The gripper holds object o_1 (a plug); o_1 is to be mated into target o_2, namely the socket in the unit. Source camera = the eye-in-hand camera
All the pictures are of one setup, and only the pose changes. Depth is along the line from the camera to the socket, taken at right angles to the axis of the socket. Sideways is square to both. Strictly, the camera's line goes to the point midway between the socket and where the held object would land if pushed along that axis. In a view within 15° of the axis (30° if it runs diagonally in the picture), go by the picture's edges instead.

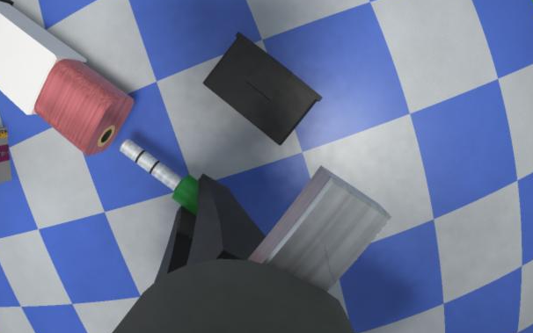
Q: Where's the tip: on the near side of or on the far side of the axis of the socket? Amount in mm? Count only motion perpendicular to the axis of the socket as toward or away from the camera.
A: 0.8 mm to the near side
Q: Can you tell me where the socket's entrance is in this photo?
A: (106, 136)
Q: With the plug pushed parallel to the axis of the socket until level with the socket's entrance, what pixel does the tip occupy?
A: (108, 132)

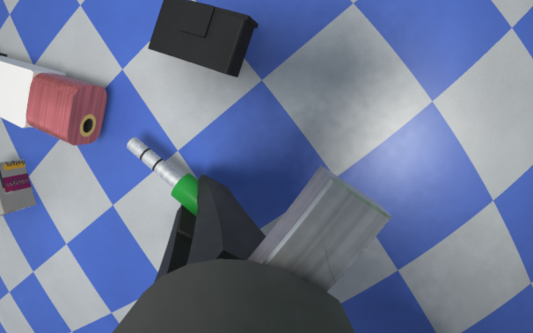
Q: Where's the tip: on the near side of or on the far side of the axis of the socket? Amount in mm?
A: 0.0 mm
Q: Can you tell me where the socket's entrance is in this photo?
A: (87, 125)
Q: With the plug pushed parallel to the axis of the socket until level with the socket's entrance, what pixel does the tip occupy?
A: (87, 125)

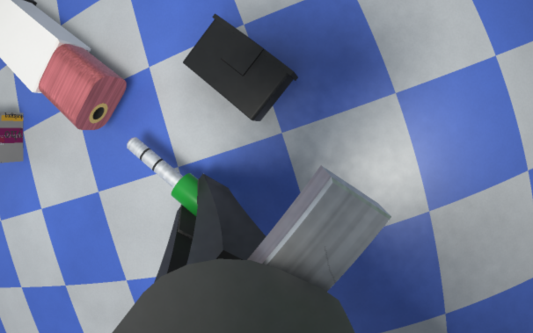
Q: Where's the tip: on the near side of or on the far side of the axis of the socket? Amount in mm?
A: 0.0 mm
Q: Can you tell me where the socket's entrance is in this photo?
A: (98, 113)
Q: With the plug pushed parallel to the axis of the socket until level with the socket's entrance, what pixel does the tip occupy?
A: (98, 113)

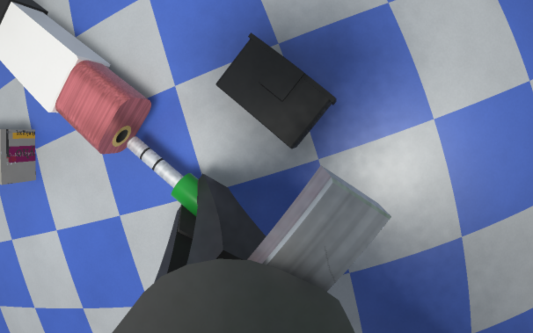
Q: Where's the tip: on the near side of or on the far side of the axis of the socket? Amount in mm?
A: 1.9 mm to the far side
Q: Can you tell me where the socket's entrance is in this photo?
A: (121, 136)
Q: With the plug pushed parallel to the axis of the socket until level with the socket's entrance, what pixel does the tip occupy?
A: (124, 135)

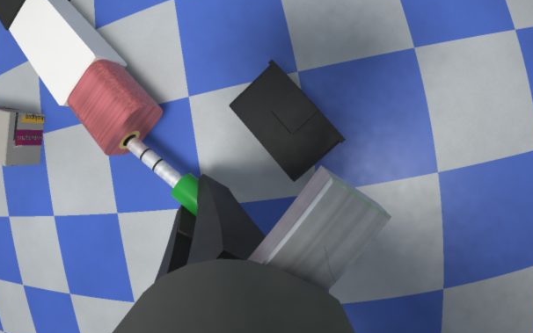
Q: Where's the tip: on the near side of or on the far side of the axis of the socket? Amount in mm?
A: 0.1 mm to the near side
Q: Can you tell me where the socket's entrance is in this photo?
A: (129, 140)
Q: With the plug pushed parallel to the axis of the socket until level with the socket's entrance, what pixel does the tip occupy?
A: (129, 140)
